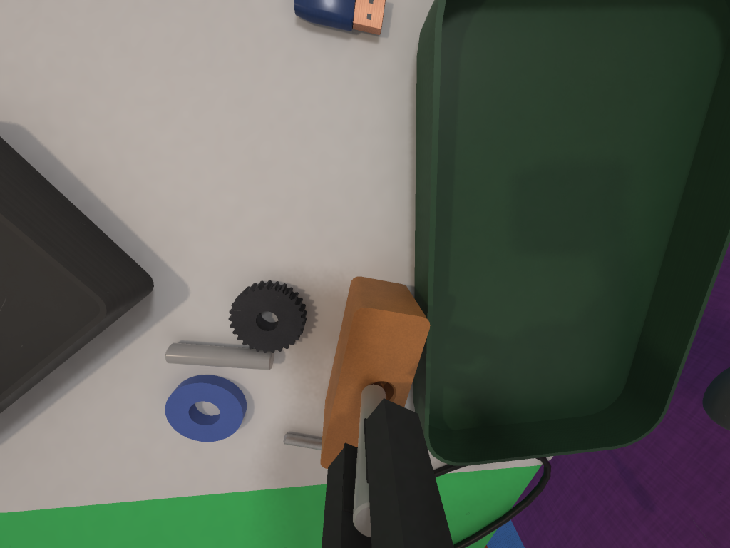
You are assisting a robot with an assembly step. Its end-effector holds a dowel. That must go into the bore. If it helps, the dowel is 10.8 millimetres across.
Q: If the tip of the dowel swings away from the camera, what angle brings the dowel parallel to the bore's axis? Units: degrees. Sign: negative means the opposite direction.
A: -9
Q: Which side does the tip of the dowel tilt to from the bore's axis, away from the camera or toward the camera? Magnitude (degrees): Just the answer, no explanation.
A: Away, 9°
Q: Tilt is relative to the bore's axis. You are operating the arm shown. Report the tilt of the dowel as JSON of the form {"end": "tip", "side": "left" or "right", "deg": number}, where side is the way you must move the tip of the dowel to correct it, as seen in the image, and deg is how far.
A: {"end": "tip", "side": "left", "deg": 5}
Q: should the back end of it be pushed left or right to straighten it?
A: right
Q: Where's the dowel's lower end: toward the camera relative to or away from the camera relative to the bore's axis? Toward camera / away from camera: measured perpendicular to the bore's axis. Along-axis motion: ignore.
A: Toward
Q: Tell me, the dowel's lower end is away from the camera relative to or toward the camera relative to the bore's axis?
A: Toward
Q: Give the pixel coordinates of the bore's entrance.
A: (380, 394)
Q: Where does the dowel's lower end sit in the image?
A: (373, 394)
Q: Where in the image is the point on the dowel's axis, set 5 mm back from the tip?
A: (373, 401)
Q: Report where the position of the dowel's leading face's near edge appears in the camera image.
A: (372, 384)
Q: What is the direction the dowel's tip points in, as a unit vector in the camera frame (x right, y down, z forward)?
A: [0.03, -0.17, 0.98]
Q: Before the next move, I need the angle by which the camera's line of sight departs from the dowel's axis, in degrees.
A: 34°
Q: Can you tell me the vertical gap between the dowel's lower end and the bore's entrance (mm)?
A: 2.2 mm
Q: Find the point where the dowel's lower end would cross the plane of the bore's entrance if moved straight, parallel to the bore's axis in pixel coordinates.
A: (373, 391)
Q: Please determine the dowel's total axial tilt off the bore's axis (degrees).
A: 10°
